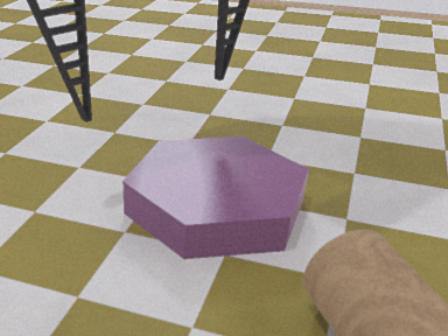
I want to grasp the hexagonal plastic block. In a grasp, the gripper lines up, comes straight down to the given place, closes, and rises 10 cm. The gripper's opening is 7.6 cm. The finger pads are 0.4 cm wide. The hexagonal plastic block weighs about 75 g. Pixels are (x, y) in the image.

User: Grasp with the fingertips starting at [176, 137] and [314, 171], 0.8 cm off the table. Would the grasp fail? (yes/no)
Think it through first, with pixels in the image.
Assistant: Way in: clear.
The fingers overlap it by 0.9 cm from their tips.
They only catch its edge, so the first finger pushes it aside.
Answer: yes
